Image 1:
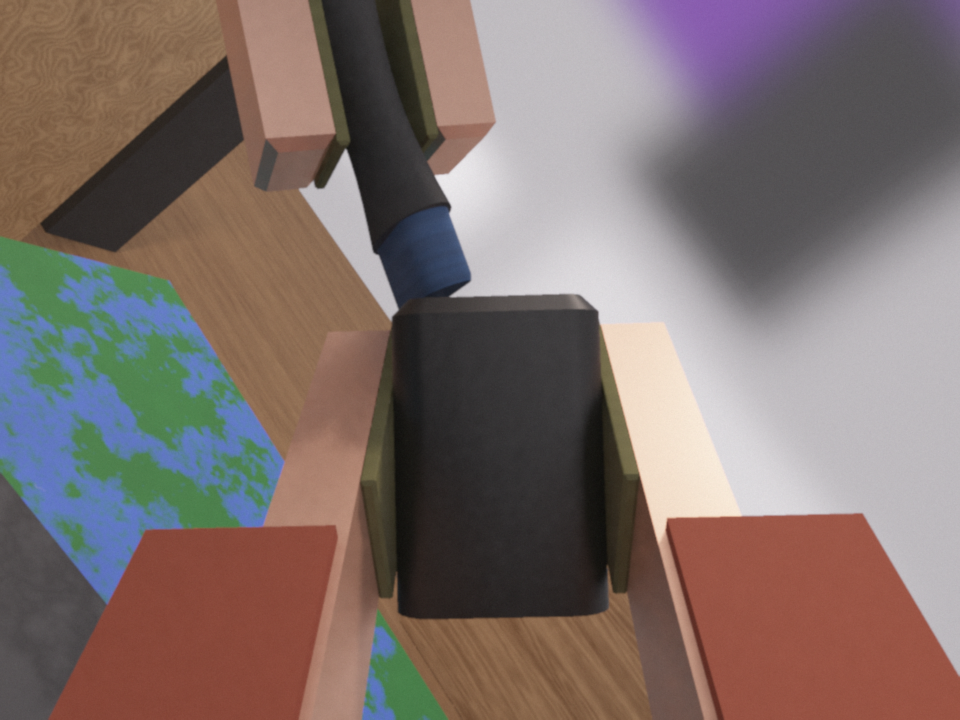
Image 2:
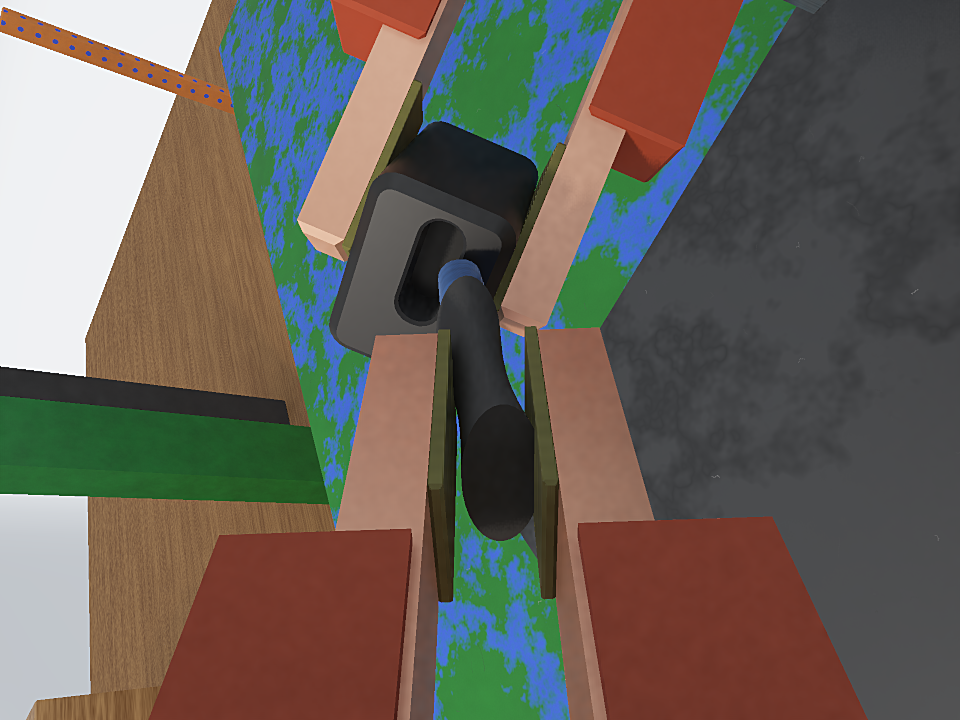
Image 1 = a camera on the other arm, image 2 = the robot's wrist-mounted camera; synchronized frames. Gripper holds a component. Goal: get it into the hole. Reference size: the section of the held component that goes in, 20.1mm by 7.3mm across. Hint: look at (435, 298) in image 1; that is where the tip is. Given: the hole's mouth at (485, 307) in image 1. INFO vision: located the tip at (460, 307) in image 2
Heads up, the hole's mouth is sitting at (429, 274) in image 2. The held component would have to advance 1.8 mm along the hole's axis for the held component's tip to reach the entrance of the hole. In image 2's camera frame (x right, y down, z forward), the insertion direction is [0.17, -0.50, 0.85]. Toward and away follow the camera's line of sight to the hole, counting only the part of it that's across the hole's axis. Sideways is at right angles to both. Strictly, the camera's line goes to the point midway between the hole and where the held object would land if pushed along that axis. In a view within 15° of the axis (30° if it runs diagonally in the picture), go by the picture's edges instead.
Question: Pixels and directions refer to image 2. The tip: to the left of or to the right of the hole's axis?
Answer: Right
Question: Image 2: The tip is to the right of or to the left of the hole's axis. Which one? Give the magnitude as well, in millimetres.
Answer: Right, 7.5 mm
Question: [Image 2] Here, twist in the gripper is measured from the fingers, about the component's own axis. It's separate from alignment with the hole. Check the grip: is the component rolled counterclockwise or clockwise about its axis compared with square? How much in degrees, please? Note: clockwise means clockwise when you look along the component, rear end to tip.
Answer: 0 deg
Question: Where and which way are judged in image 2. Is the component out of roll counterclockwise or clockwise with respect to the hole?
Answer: Counterclockwise
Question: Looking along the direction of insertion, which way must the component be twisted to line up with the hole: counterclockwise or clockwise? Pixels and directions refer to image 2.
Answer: clockwise
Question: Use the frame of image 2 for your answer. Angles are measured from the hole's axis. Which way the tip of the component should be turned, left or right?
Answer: It should be turned to the right.
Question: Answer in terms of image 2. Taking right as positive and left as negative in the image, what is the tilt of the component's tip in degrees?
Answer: -18°
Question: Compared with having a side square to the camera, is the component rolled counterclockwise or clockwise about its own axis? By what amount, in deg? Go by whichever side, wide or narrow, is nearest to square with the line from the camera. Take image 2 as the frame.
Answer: Clockwise, 9 deg
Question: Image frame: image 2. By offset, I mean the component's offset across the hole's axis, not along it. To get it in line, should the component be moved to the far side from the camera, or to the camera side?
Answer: To the camera side, 2.2 mm.
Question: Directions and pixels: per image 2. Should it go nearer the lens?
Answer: Yes
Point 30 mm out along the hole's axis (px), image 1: (479, 101)
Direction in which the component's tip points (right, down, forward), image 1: [0.34, 0.94, -0.01]
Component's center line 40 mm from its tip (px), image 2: (498, 461)
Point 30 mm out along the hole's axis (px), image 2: (381, 360)
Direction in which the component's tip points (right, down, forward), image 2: [-0.15, -0.57, 0.81]
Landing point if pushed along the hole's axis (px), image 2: (462, 303)
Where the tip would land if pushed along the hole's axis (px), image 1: (435, 310)
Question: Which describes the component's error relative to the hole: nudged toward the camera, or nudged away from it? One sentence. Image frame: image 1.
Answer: It's nudged away from the camera.
